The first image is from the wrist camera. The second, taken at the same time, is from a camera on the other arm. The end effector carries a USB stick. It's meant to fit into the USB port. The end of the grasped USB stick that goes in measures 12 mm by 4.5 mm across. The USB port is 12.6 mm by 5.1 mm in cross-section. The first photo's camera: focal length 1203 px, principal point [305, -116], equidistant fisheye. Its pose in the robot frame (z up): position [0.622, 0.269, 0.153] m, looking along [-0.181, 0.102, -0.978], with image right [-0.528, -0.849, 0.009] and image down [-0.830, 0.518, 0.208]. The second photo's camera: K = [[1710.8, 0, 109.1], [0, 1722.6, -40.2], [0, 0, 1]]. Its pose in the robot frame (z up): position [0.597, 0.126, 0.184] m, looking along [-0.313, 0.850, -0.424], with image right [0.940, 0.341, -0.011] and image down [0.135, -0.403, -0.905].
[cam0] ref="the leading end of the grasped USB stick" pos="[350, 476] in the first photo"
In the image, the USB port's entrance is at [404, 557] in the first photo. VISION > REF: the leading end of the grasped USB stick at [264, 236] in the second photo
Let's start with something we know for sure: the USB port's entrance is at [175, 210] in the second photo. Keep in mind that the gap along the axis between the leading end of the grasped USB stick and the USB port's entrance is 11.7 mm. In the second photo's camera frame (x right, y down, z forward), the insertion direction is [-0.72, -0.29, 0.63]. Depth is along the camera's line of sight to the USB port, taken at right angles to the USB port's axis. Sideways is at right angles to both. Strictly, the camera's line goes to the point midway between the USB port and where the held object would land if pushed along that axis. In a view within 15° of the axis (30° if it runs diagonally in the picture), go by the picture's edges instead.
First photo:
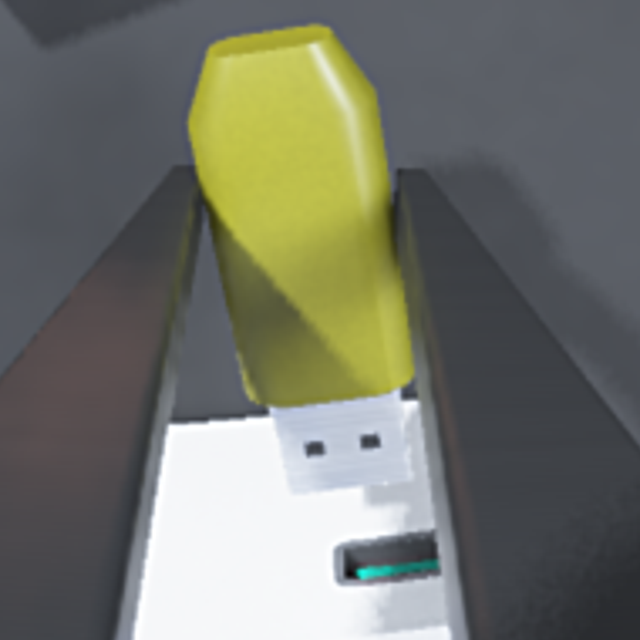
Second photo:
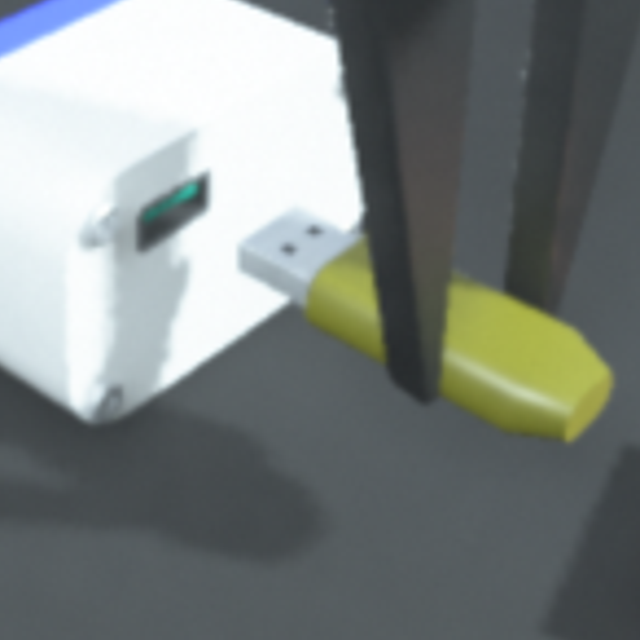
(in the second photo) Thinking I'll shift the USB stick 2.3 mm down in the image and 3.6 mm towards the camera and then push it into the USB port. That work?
No. Swing the USB stick's rear end 3° towards the camera, pivoting on its tip. Then make that move, and push it straight in.
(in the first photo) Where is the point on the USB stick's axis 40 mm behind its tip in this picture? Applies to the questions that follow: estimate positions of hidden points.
[281, 108]
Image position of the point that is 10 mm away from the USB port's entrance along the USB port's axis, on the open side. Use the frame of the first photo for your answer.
[395, 487]
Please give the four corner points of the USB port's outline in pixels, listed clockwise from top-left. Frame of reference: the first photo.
[342, 547], [462, 532], [468, 565], [344, 581]
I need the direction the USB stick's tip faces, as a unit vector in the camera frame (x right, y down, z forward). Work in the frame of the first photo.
[0.16, 0.97, 0.16]
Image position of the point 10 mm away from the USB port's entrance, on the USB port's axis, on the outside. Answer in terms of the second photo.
[233, 240]
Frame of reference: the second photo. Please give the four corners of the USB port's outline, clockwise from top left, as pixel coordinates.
[141, 213], [207, 174], [206, 207], [142, 247]
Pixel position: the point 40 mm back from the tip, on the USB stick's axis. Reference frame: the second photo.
[541, 381]
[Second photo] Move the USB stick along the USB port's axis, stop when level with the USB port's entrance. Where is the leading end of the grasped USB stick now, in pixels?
[196, 201]
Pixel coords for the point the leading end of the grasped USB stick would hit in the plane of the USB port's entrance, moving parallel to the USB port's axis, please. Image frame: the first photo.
[363, 558]
